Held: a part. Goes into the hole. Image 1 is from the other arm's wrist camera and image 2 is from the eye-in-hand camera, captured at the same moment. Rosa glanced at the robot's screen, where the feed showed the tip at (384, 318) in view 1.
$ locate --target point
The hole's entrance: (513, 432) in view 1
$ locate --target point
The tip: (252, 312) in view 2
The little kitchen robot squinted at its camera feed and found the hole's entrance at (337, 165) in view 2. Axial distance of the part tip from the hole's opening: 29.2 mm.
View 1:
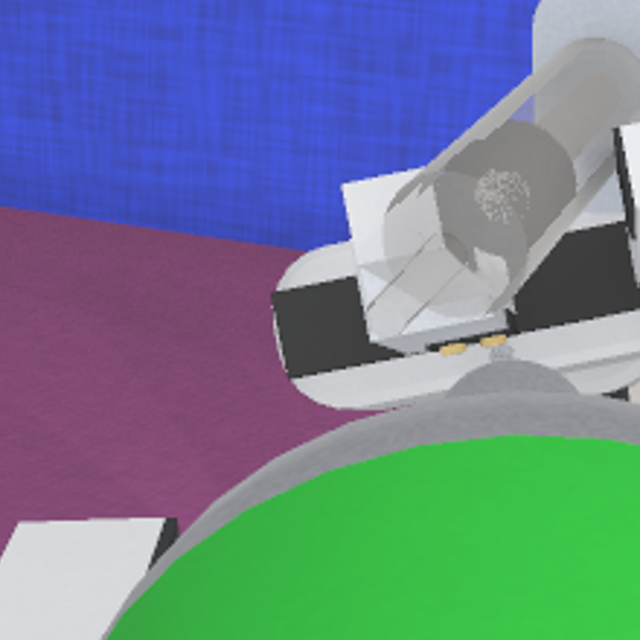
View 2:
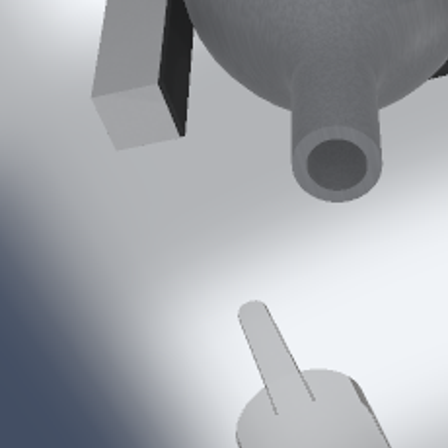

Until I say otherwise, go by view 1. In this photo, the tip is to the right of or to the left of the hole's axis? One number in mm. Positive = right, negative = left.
-13.0
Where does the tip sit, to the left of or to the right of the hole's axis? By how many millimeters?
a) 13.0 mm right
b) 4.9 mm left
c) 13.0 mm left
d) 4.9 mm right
c
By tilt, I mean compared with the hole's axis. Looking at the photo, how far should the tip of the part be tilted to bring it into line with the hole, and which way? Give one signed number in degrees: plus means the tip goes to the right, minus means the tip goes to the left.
18°
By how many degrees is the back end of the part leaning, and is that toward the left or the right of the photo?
18°, toward the right.
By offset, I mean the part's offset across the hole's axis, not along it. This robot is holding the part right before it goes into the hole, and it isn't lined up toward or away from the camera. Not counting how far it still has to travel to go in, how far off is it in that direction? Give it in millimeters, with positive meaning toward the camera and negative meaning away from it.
-1.4 mm
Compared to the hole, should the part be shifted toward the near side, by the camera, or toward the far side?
Toward the near side, 1.4 mm.
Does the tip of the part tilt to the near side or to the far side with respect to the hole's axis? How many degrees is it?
3° to the far side
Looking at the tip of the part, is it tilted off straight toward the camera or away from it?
Away
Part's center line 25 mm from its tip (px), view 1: (460, 239)
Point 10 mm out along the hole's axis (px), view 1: (511, 387)
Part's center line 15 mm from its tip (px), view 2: (284, 382)
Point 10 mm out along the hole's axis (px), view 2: (338, 207)
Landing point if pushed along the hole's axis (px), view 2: (255, 181)
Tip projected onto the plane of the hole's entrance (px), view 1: (367, 438)
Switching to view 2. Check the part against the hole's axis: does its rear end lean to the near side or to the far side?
Near side
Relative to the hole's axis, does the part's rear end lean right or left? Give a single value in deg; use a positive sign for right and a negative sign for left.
17
